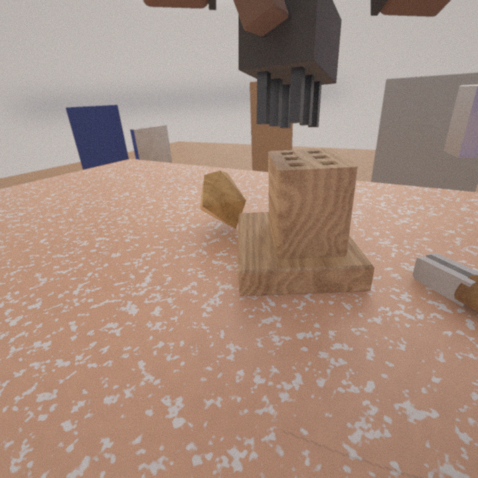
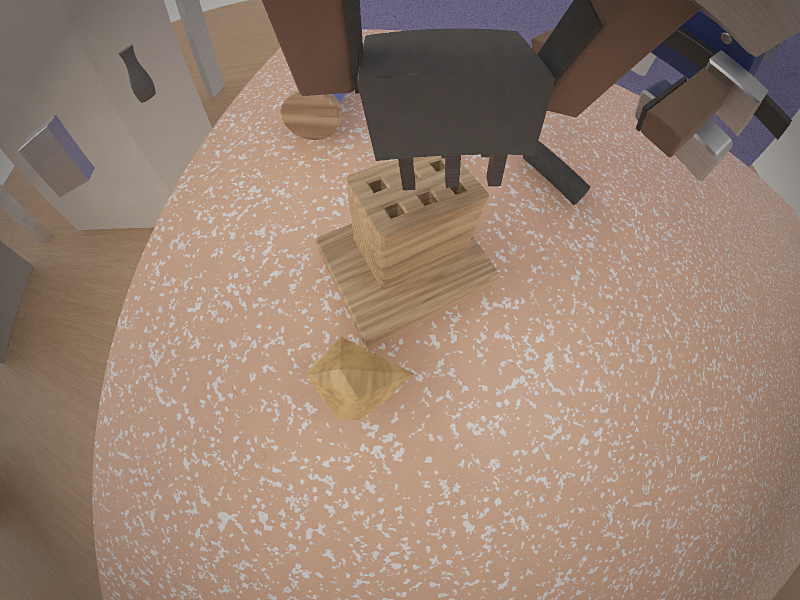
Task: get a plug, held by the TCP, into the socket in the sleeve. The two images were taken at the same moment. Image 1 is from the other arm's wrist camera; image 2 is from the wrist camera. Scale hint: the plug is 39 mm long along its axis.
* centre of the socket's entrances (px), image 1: [306, 157]
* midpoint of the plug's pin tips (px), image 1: [289, 125]
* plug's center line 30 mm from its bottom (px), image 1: [293, 35]
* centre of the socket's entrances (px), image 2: [418, 184]
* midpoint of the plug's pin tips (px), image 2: [449, 168]
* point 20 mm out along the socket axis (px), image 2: [425, 137]
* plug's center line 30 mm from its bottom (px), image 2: [450, 79]
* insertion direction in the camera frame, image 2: [-0.05, 0.39, 0.92]
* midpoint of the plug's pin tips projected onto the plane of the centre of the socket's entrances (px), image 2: [442, 197]
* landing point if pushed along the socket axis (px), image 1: [289, 160]
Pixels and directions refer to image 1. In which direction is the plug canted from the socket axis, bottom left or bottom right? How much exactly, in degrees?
left, 1°
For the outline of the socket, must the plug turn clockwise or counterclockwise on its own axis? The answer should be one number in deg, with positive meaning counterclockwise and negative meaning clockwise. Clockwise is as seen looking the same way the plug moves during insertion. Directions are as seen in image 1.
27
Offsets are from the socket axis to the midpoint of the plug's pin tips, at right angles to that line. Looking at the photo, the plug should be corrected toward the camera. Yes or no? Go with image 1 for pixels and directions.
No
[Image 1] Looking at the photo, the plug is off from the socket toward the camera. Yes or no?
Yes
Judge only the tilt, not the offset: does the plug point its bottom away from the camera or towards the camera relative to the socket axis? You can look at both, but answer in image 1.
towards
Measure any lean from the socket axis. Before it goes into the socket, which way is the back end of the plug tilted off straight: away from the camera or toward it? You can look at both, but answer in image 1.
The back end is tilted 9° away from the camera.
